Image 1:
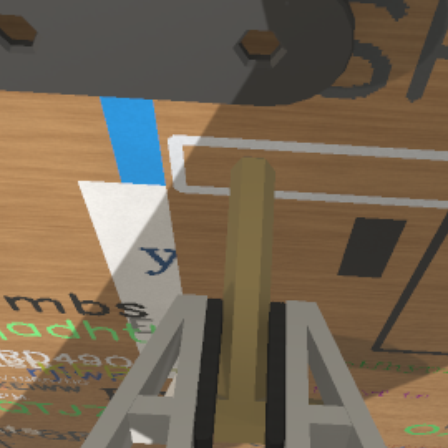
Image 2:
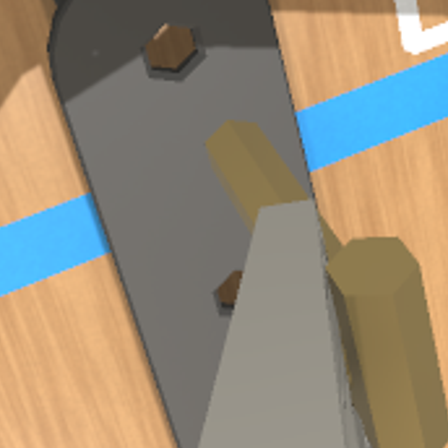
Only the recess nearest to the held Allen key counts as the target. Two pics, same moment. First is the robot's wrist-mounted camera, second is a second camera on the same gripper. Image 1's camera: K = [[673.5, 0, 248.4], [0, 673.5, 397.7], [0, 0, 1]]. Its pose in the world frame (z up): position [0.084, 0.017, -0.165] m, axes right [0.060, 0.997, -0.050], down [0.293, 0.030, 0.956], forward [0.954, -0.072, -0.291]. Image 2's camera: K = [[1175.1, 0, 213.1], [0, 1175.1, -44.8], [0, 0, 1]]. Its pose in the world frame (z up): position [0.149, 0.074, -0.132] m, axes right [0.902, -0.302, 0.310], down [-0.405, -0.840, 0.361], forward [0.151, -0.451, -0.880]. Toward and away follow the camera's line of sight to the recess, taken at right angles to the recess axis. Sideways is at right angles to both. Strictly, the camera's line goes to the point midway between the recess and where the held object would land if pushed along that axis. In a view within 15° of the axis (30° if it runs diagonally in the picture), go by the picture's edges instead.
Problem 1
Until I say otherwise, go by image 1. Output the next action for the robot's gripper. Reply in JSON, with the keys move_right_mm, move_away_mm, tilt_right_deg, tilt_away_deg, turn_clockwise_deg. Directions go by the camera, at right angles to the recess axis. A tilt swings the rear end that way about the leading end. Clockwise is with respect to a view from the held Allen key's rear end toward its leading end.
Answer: {"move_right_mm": 0.0, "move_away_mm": 0.0, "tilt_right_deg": 0, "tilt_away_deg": 0, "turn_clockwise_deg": 0}
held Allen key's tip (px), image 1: [253, 167]
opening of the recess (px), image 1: [259, 49]
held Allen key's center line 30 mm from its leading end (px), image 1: [242, 382]
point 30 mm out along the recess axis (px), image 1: [249, 238]
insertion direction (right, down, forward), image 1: [0.05, -0.96, 0.29]
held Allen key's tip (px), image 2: [232, 143]
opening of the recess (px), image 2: [173, 52]
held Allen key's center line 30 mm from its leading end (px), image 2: [372, 359]
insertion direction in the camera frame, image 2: [-0.31, -0.36, 0.88]
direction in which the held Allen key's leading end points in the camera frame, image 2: [-0.31, -0.36, 0.88]
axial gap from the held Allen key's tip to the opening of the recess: 19.4 mm
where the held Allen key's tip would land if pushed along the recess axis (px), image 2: [173, 52]
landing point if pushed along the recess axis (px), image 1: [259, 49]
